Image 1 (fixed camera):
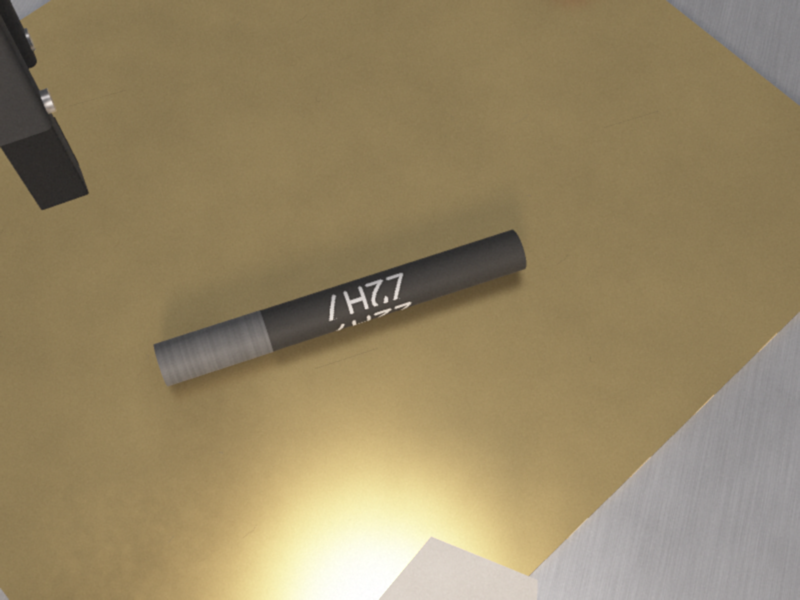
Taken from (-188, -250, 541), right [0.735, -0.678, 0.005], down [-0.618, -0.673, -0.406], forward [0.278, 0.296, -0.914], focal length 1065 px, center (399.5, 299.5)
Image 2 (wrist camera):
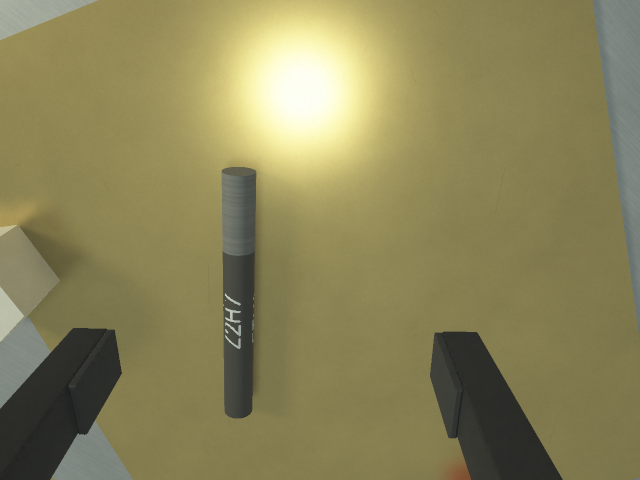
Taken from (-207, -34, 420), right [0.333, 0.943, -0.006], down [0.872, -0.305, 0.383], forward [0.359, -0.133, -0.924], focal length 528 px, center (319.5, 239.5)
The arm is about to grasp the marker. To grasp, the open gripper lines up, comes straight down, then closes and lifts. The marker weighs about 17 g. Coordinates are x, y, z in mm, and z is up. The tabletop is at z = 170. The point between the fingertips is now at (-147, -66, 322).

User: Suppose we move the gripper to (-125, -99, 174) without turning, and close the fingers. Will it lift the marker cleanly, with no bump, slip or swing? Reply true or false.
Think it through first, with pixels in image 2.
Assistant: Open fingertips: (185, 234) and (323, 235)
Their height above the table: 4 mm
Way in: clear.
The fingers overlap it by 12 mm from their tips.
Width at the pads: 17 mm
Once gripped, the pads press on it head-on.
Weight: about 17 g
Center of mass: (238, 301), 35 mm horizontally from the middle of where it's gripped
The pads can hold that.
Answer: true

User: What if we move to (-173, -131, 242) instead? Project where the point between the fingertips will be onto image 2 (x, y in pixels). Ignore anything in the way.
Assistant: (99, 214)

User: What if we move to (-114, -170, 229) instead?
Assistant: (96, 355)

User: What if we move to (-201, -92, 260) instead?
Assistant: (145, 111)

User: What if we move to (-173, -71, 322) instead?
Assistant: (208, 257)

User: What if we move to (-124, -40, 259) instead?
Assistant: (385, 277)

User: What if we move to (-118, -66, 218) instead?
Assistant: (320, 264)

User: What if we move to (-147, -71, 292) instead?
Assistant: (268, 295)

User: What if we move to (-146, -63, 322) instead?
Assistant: (291, 352)
